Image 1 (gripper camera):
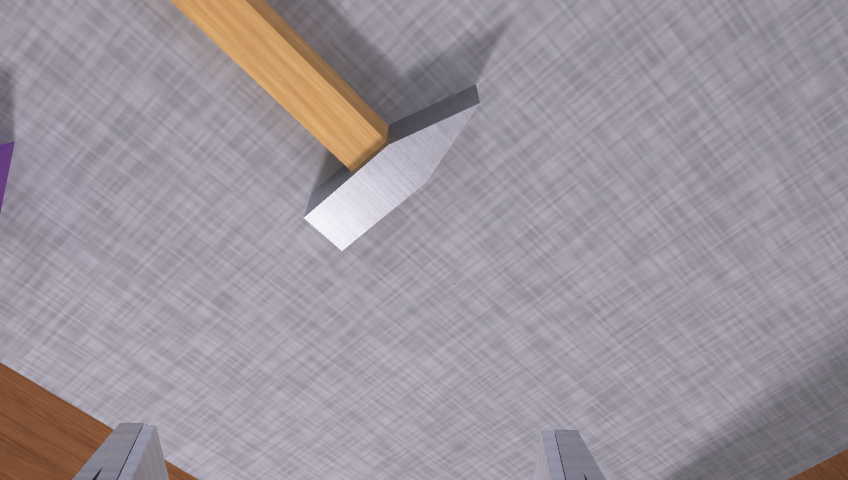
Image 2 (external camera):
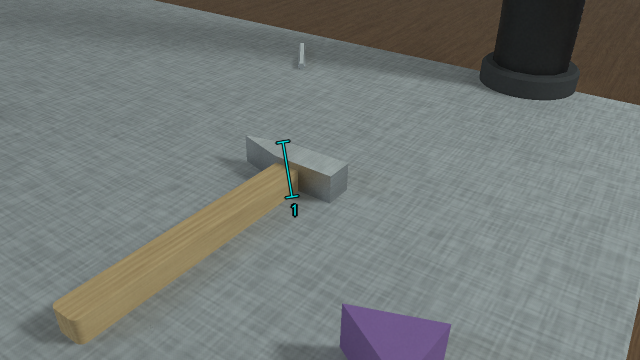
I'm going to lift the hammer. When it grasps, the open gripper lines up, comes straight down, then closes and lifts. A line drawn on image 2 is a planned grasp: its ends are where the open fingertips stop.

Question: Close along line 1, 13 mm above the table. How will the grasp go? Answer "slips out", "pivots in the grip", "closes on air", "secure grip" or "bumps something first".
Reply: secure grip
